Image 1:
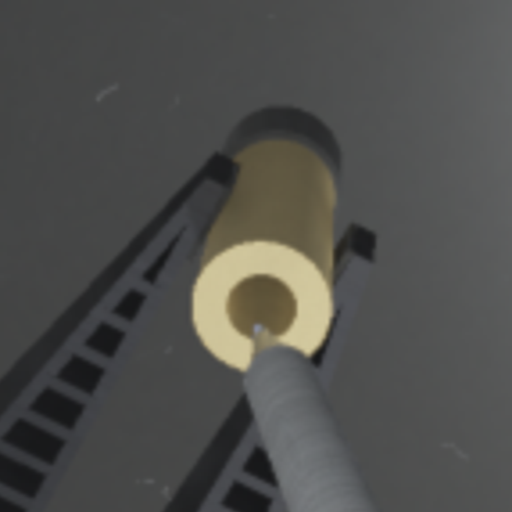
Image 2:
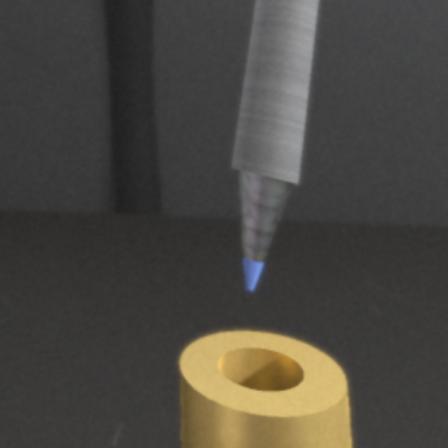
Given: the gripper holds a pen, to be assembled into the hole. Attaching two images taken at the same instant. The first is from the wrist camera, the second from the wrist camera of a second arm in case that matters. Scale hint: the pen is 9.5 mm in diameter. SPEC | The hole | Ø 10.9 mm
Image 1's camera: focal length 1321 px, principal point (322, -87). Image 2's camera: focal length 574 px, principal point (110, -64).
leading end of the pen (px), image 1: (257, 327)
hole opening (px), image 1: (261, 307)
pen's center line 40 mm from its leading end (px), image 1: (324, 486)
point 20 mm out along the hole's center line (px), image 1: (252, 376)
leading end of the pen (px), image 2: (249, 289)
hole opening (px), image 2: (260, 368)
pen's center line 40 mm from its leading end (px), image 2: (285, 9)
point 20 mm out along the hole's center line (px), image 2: (252, 204)
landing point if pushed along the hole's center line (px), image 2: (253, 362)
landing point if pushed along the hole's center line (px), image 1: (261, 298)

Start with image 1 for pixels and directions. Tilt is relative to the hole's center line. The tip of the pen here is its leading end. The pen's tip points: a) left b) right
a

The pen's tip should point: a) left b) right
b

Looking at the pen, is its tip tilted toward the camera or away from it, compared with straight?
away

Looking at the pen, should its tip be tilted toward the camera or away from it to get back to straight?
toward

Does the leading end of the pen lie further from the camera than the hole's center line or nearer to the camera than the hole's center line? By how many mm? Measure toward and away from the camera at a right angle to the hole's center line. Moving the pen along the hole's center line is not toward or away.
nearer, 1.4 mm

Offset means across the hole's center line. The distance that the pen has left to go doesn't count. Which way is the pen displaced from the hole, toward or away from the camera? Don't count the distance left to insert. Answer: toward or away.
toward

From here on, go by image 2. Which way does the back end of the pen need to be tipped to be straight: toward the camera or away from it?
The back end needs to be tipped toward the camera.
